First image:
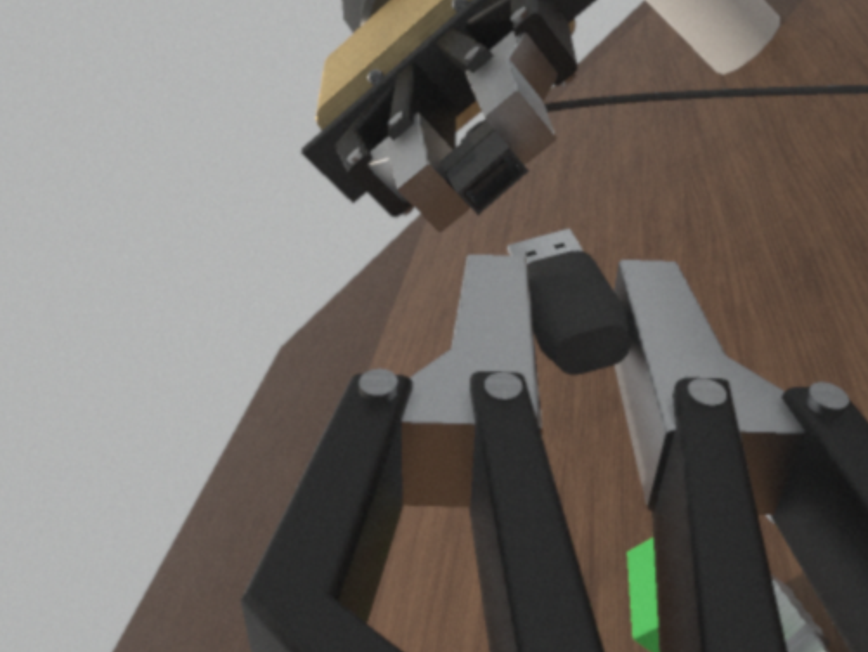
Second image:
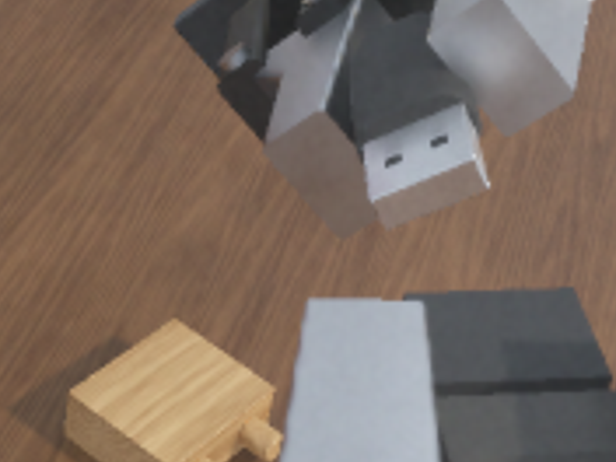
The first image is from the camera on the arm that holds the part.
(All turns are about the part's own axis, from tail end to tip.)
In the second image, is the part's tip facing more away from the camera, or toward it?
toward
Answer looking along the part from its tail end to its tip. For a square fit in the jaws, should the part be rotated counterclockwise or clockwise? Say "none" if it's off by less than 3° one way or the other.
clockwise
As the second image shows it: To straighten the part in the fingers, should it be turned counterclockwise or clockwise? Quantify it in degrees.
15° counterclockwise
